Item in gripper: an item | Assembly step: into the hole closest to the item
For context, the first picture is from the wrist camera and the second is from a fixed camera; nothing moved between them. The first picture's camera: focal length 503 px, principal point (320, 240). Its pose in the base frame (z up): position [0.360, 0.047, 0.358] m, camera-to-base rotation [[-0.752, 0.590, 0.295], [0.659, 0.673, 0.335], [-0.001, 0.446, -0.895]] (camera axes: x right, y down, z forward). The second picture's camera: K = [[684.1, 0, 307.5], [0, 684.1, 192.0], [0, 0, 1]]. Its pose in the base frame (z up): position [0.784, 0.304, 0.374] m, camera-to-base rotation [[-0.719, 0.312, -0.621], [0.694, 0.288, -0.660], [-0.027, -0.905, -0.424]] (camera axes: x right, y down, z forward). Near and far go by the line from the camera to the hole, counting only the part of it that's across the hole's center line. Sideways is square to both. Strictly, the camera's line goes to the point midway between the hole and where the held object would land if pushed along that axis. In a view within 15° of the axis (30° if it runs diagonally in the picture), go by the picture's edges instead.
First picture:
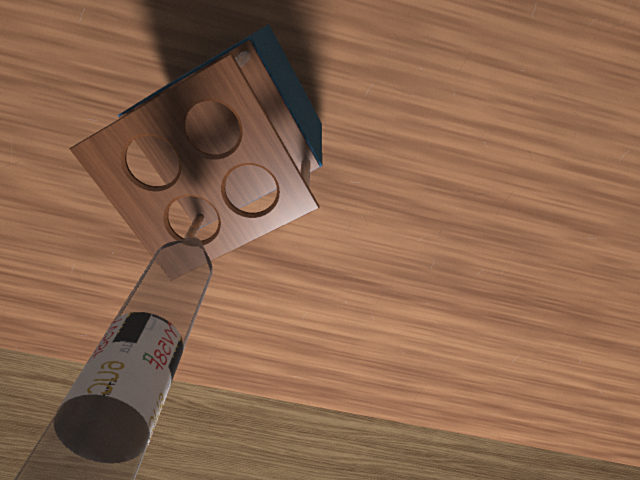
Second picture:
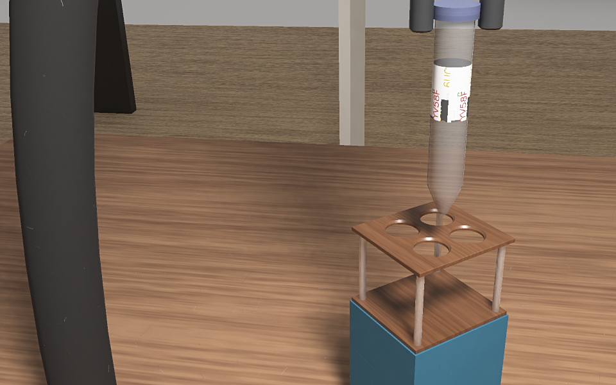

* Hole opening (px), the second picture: (431, 247)
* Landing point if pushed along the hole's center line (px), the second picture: (440, 245)
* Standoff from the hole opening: 23.9 mm
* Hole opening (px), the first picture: (192, 221)
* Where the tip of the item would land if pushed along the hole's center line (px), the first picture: (206, 219)
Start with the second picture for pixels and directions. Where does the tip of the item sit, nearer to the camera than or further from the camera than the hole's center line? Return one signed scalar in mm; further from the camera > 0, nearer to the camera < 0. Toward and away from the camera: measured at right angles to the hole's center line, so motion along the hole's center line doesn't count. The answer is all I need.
2.6
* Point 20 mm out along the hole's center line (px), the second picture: (432, 219)
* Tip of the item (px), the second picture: (443, 212)
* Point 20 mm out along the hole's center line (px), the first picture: (181, 241)
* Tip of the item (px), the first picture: (194, 243)
